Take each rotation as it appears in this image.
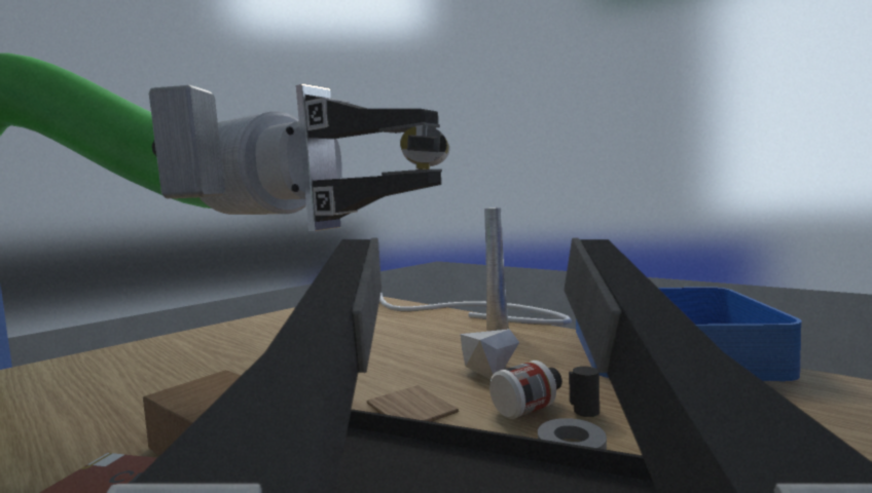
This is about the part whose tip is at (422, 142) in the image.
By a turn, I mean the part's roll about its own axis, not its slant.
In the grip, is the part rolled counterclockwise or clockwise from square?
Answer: clockwise
